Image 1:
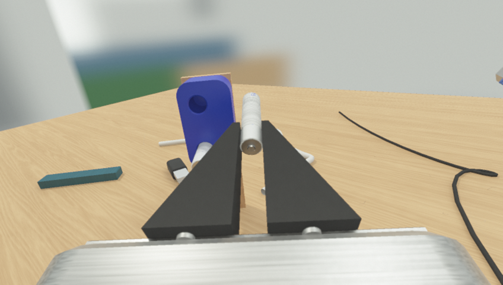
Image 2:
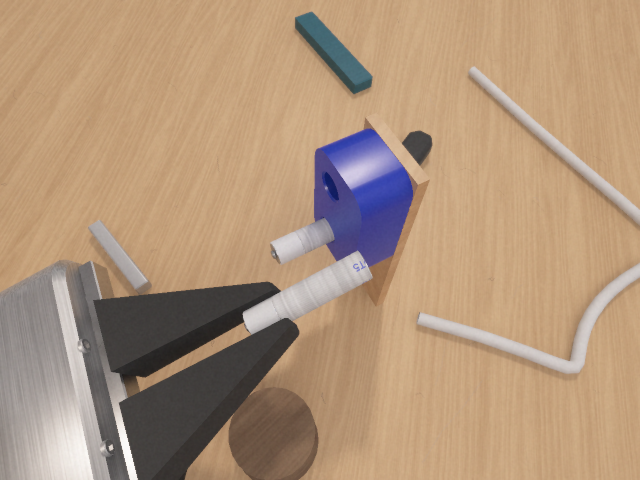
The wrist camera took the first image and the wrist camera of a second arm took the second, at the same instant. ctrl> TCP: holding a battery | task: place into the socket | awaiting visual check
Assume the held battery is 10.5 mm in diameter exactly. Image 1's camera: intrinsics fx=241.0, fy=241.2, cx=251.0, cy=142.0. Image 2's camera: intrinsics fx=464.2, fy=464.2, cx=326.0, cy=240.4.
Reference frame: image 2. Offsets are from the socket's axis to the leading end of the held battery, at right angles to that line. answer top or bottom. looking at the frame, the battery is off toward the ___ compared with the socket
bottom
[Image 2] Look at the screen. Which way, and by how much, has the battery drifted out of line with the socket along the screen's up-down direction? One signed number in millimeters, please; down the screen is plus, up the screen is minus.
+29.6 mm
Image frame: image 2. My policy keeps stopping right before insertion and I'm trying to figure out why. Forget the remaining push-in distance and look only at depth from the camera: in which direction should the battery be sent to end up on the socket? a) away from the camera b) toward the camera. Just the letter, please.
a
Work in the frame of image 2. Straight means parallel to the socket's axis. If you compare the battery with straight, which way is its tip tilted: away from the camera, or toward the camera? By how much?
Toward the camera, 16 degrees
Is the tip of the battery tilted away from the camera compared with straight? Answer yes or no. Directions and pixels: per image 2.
no
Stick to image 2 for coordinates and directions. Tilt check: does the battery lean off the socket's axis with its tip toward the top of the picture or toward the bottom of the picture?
up
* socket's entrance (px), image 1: [197, 105]
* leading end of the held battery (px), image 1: [251, 99]
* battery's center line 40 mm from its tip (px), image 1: [251, 141]
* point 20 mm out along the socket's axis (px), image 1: [191, 114]
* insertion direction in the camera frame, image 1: [-0.05, -0.39, 0.92]
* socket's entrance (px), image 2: [330, 187]
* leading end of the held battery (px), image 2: [366, 263]
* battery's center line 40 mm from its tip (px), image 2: [260, 320]
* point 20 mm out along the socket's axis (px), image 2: [281, 208]
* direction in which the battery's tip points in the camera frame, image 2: [0.88, -0.47, -0.02]
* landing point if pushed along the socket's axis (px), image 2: [379, 257]
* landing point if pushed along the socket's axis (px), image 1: [251, 98]
